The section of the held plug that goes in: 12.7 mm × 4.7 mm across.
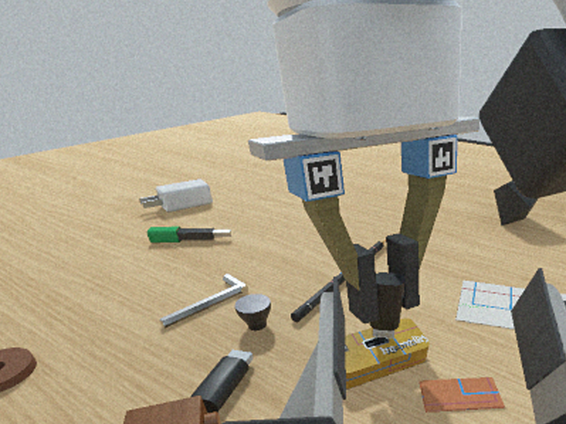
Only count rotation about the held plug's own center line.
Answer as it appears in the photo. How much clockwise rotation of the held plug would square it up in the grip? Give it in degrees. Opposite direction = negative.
-31.4
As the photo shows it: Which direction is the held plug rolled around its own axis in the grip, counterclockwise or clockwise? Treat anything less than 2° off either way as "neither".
Clockwise
